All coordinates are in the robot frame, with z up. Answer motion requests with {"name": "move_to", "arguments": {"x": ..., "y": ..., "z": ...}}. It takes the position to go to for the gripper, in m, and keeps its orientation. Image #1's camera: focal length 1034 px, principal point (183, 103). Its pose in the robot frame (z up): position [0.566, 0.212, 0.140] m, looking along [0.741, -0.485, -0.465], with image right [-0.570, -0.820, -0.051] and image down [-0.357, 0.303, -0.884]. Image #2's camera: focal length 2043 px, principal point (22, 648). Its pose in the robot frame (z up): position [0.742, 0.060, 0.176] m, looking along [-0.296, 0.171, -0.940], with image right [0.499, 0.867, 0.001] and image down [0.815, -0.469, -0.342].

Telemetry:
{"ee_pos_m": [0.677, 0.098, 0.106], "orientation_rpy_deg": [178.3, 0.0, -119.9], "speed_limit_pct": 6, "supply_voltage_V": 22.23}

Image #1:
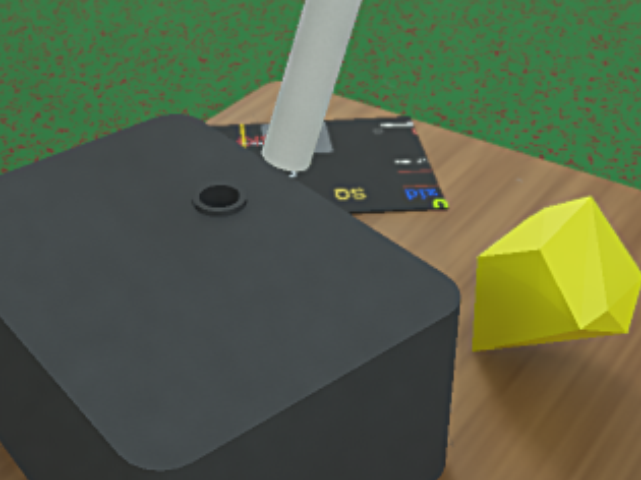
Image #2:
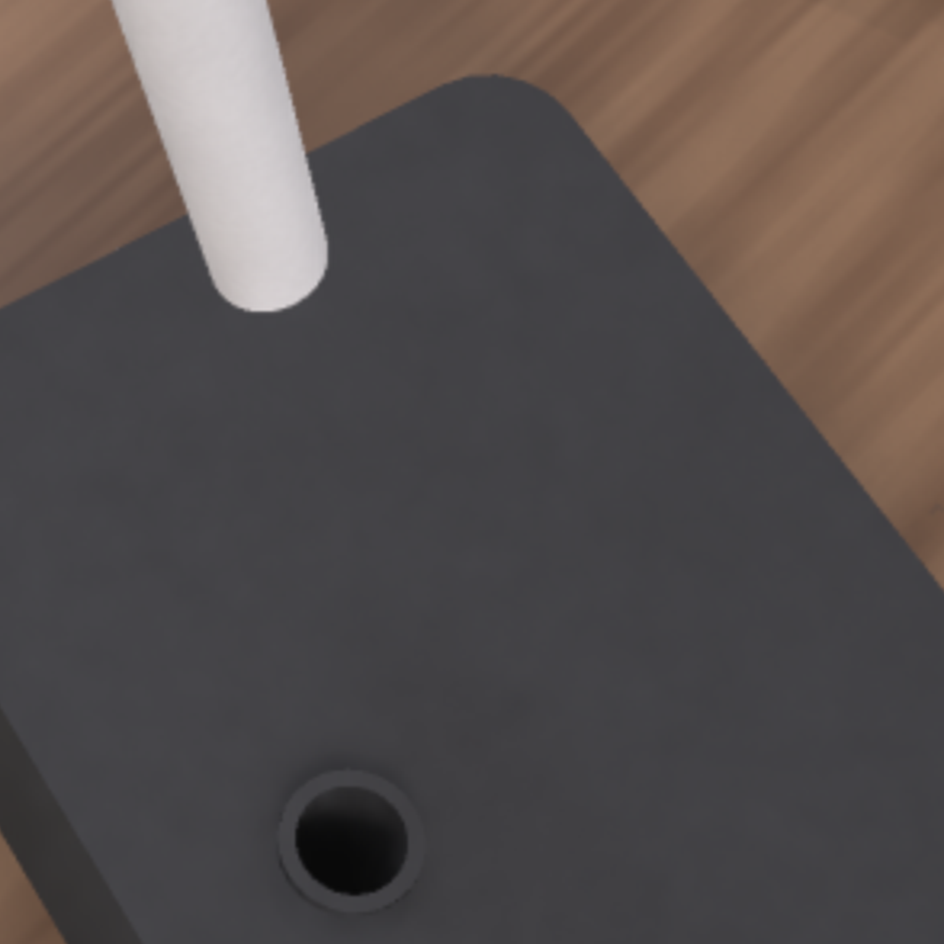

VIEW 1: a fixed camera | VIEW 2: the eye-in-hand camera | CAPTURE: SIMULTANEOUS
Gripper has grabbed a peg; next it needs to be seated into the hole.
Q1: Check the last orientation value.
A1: [178.3, 0.0, -119.9]
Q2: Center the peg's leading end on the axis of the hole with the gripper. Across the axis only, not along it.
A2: {"name": "move_to", "arguments": {"x": 0.712, "y": 0.088, "z": 0.106}}
